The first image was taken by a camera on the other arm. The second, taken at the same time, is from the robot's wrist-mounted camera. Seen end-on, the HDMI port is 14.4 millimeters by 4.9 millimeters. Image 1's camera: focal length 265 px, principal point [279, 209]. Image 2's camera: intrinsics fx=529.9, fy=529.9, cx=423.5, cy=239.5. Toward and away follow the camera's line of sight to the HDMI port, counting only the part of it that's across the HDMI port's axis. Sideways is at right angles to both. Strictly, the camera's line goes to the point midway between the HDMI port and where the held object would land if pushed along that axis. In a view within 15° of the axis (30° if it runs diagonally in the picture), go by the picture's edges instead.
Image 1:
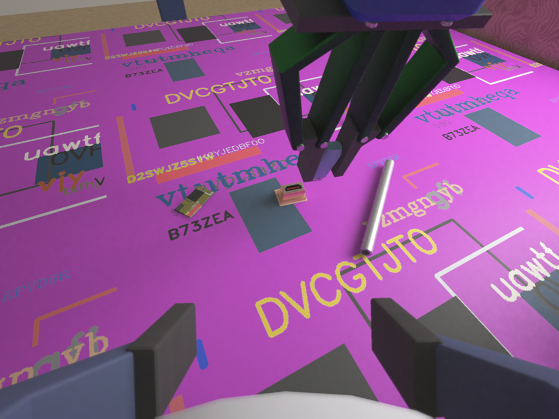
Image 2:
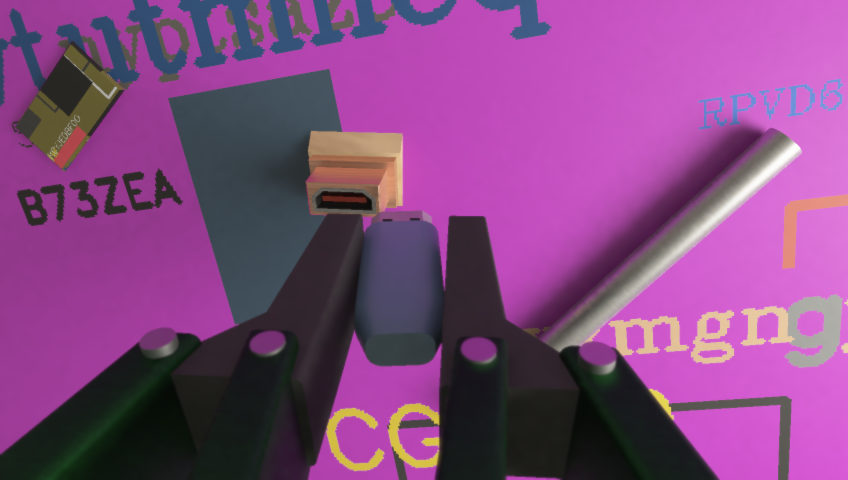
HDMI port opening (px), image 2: [343, 200]
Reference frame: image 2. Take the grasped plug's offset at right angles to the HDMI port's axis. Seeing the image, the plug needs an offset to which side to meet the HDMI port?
The left
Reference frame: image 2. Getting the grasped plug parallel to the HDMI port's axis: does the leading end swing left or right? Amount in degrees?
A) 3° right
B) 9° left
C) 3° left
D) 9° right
D
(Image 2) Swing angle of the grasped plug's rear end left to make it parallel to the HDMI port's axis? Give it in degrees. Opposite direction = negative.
9
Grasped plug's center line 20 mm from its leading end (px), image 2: [401, 269]
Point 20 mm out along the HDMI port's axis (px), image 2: [320, 240]
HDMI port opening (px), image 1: [293, 187]
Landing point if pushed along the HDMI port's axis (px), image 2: [406, 204]
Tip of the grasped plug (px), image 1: [312, 179]
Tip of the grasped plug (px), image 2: [401, 218]
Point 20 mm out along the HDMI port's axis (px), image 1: [296, 173]
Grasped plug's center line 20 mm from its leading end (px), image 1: [321, 165]
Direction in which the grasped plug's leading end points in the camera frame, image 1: [-0.23, 0.44, 0.87]
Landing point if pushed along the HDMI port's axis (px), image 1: [311, 184]
